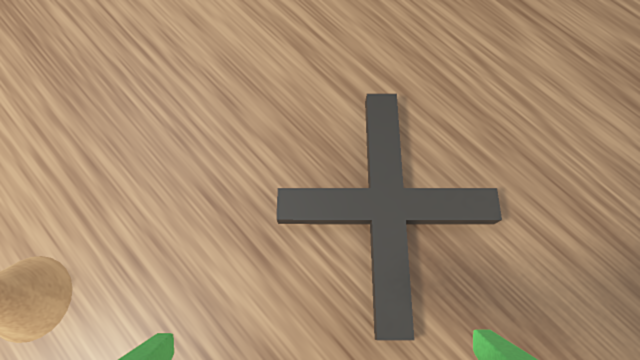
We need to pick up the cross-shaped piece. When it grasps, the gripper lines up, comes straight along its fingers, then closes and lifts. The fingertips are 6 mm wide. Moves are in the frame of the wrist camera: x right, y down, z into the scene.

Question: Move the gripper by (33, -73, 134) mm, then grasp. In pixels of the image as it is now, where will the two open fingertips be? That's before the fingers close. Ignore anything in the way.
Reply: (318, 119) and (440, 117)

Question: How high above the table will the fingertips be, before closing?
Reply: 8 mm

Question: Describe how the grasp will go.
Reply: It's held firmly, and lifts cleanly.
